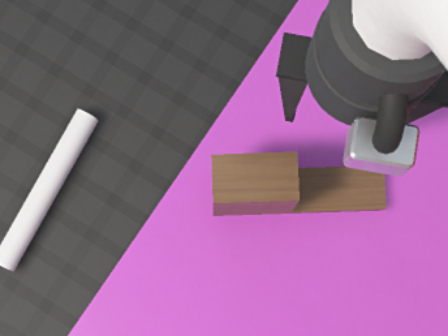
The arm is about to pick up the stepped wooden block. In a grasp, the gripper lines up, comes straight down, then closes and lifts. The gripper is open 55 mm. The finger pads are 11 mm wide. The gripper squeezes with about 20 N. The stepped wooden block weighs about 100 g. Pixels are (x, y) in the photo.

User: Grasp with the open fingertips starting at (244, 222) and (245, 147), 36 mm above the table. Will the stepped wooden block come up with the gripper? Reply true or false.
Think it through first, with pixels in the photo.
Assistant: Way in: clear.
The fingers overlap it by 38 mm from their tips.
Width at the pads: 33 mm
Once gripped, the pads press on it head-on.
Weight: about 100 g
Center of mass: (264, 186), 15 mm horizontally from the middle of where it's gripped
The pads can hold that.
Answer: true
